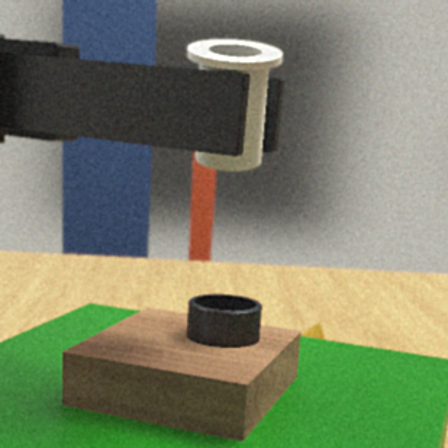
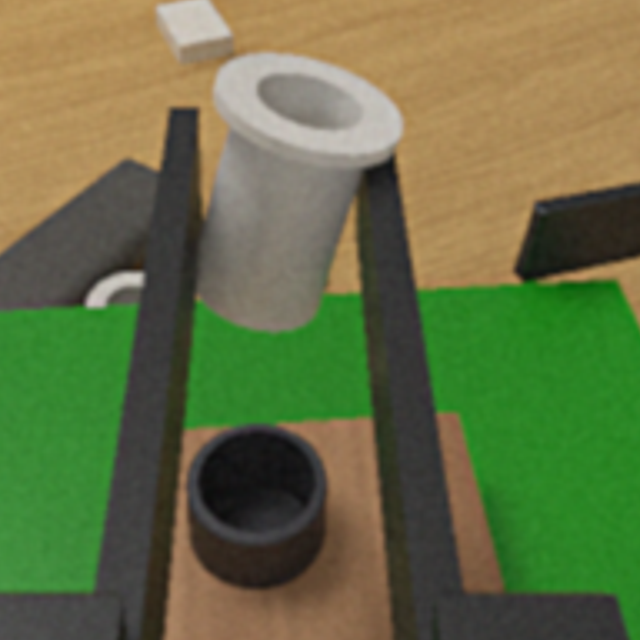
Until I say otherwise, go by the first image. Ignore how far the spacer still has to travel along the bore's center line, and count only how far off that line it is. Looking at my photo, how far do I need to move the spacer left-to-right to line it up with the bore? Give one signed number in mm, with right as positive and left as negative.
+1.8 mm
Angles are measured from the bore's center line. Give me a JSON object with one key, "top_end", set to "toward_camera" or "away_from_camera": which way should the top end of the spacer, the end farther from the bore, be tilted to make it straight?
{"top_end": "away_from_camera"}
